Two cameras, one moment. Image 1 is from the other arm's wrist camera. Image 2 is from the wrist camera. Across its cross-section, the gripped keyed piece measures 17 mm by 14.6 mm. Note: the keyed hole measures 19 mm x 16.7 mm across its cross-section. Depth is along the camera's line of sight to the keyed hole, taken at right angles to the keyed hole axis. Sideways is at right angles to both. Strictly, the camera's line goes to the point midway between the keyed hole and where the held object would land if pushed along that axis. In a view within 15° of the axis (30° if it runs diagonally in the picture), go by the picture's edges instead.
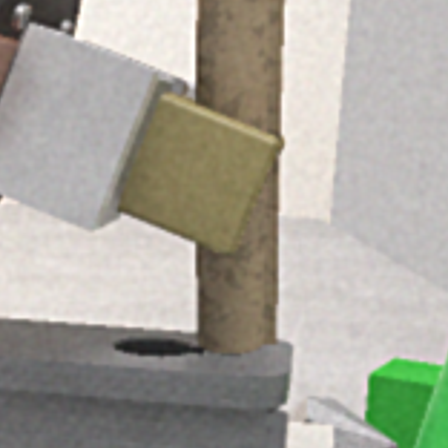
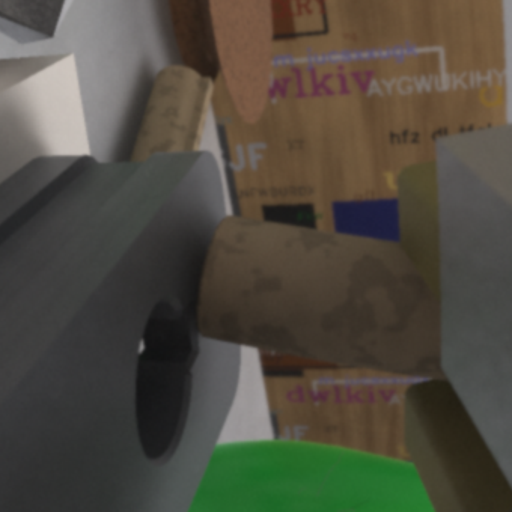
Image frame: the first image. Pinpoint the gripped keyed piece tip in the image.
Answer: [231, 341]

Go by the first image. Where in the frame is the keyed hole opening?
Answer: [154, 346]

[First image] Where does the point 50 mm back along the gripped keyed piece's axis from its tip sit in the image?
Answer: [232, 106]

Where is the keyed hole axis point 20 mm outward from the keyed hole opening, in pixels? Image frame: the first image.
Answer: [158, 251]

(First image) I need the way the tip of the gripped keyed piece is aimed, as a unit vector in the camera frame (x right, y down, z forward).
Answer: [-0.06, 0.91, 0.41]

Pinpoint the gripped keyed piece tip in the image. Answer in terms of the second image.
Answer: [215, 275]

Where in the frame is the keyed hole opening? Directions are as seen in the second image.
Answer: [166, 380]

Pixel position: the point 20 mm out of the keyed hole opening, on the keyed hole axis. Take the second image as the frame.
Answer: [365, 385]

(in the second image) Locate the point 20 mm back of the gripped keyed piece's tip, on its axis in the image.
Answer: [386, 306]

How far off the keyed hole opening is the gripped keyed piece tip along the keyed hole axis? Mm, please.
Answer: 2 mm

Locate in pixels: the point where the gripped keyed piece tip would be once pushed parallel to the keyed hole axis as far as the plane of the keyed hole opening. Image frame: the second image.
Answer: [202, 275]

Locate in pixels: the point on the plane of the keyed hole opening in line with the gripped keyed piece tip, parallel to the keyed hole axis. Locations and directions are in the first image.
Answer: [231, 348]

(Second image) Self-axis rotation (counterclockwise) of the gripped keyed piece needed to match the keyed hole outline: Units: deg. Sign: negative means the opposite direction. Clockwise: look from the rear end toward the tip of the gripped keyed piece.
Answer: -1

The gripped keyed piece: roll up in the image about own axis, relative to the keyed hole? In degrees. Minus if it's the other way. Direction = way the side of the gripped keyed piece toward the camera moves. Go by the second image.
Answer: -1

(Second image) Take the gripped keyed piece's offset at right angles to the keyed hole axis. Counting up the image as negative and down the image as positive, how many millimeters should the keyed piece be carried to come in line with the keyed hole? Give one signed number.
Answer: +12 mm

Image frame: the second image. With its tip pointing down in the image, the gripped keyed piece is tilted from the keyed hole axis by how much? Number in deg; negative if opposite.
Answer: -11

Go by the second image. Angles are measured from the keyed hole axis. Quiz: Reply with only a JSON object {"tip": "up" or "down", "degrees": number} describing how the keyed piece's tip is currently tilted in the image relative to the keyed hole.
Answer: {"tip": "up", "degrees": 11}

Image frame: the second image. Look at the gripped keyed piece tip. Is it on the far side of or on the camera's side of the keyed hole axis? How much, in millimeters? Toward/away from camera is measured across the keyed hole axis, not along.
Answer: Far side, 12 mm

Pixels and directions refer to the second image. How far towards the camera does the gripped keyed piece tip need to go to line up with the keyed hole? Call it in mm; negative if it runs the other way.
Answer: 12
